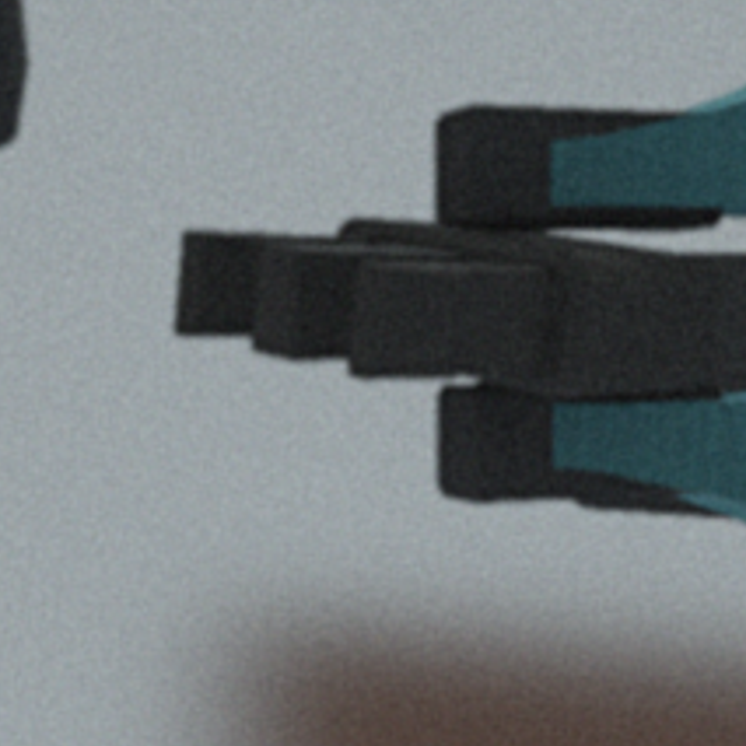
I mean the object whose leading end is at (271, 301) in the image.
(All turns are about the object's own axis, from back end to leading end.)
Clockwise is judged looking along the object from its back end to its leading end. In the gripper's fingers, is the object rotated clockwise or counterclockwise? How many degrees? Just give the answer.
counterclockwise, 9 degrees
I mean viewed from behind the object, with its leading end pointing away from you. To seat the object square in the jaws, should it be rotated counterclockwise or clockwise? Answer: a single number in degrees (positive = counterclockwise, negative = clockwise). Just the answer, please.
-9
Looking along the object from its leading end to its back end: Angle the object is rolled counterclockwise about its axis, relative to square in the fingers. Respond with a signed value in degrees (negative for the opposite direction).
-9
